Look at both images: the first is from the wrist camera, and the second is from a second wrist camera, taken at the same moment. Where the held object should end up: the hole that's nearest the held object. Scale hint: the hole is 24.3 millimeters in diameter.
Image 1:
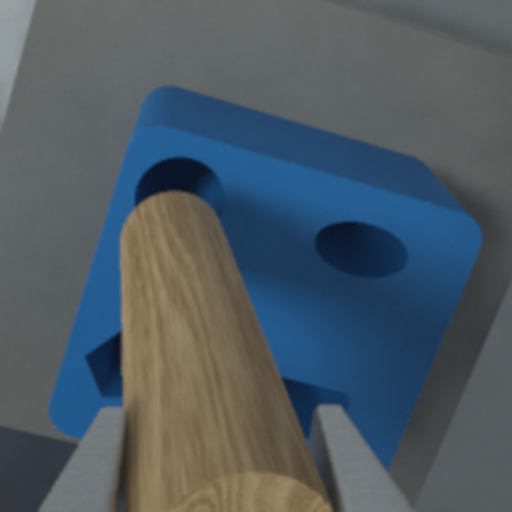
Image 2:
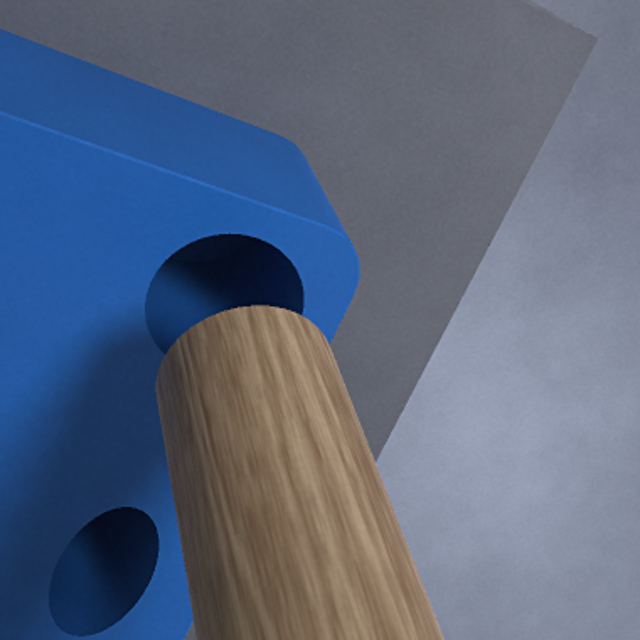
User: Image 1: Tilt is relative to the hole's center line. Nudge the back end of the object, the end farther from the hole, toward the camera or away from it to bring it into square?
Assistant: Away from it
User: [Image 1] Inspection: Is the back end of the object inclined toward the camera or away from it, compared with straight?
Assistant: The back end is inclined 4° toward the camera.
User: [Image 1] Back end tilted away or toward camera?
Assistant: toward
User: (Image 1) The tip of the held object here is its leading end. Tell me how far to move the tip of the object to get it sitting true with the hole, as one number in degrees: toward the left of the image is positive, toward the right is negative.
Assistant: -7°
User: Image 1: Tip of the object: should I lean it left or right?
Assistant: Right.
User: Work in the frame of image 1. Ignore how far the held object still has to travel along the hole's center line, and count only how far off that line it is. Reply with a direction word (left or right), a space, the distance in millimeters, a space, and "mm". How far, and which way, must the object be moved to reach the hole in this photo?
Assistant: right 0.9 mm
